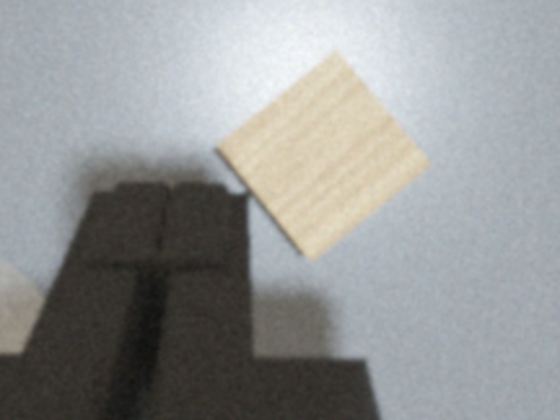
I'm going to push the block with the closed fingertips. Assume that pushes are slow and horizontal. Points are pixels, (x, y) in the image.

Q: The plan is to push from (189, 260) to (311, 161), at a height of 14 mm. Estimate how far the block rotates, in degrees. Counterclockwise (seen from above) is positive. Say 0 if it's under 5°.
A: 0

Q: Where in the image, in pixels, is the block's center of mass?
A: (320, 153)
